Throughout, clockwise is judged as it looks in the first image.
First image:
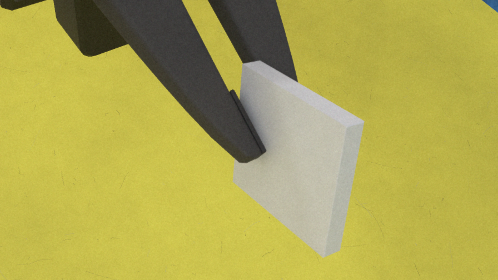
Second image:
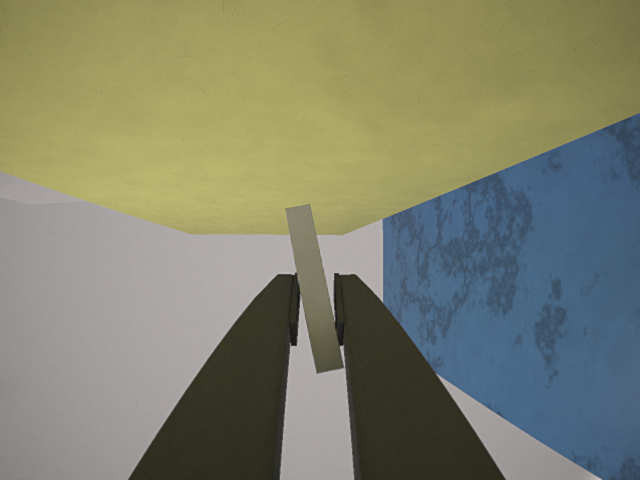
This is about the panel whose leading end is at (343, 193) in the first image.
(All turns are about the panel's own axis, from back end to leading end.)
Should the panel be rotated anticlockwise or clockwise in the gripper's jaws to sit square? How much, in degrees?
11° anticlockwise
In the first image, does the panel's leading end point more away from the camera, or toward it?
Toward
